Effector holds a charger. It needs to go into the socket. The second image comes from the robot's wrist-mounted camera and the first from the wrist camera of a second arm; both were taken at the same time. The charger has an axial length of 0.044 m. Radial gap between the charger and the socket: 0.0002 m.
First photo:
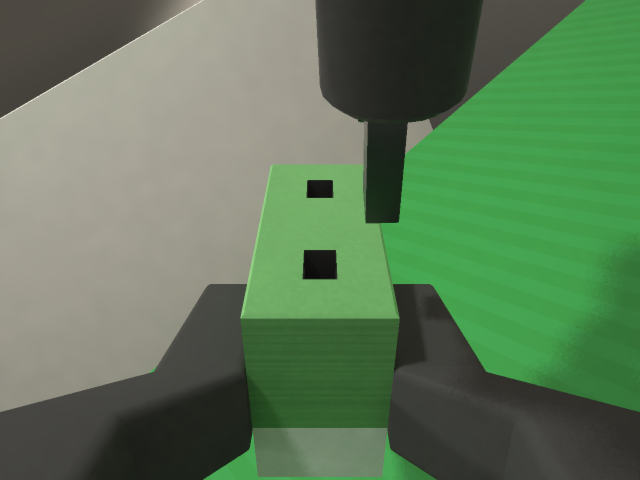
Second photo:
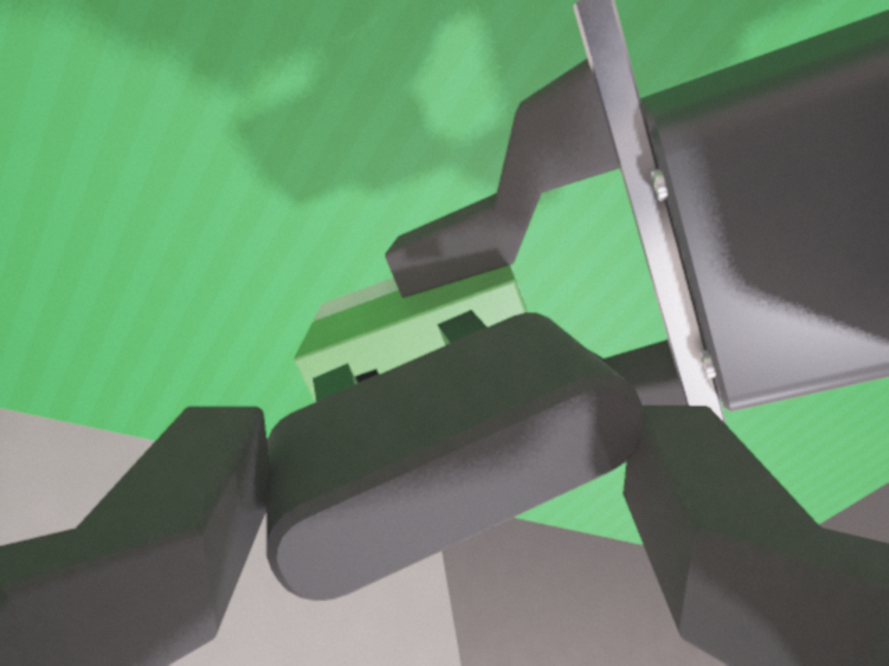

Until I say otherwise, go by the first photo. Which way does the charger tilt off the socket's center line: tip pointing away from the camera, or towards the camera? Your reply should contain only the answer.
away
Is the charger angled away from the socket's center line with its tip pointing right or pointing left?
right
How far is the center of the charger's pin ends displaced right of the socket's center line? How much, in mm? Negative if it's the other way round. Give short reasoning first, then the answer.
Tip at (374, 155), socket at (319, 221)
Gap along the axis ≈ 10.3 mm
Pushed straight in, it lands at (370, 219)
Its miss has a component of 50.5 px right
Scale that way ≈ 6.66 px/mm
Offset = 50.5 / 6.66 = 7.6 mm
Answer: 7.6
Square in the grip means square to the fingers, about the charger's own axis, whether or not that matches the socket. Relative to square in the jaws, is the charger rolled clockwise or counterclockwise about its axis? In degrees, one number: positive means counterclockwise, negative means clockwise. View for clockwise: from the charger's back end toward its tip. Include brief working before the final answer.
Across its tip, its midline runs from (360, 155) to (388, 154)
Square in the fingers, that would run from (360, 152) to (388, 157)
So it's rolled about 20° counterclockwise
Answer: 20
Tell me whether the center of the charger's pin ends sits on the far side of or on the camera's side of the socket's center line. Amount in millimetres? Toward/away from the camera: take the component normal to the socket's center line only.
1.2 mm to the far side
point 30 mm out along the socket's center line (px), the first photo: (319, 1)
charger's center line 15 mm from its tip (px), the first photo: (378, 52)
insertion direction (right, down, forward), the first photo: [0.00, 0.84, 0.54]
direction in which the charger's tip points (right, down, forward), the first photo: [0.05, 0.69, 0.72]
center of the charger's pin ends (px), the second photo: (396, 352)
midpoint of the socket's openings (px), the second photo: (420, 364)
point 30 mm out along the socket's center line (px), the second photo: (412, 451)
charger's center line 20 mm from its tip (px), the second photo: (421, 402)
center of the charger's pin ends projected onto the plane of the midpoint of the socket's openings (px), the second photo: (400, 329)
